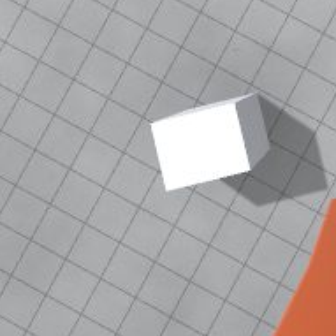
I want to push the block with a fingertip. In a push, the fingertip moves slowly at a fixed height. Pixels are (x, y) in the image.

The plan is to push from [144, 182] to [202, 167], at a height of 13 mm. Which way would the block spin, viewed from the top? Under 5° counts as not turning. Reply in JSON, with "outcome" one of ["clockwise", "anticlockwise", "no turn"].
{"outcome": "anticlockwise"}
